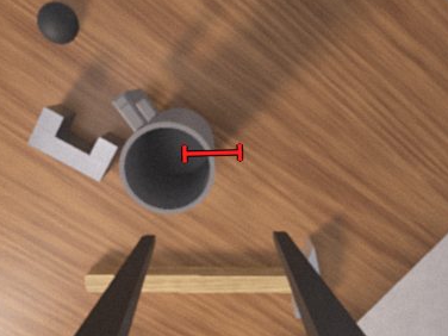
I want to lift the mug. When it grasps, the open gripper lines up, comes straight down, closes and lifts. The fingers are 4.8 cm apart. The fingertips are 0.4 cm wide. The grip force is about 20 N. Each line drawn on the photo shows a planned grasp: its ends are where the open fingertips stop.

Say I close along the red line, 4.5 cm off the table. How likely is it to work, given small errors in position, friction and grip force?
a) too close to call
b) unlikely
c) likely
c
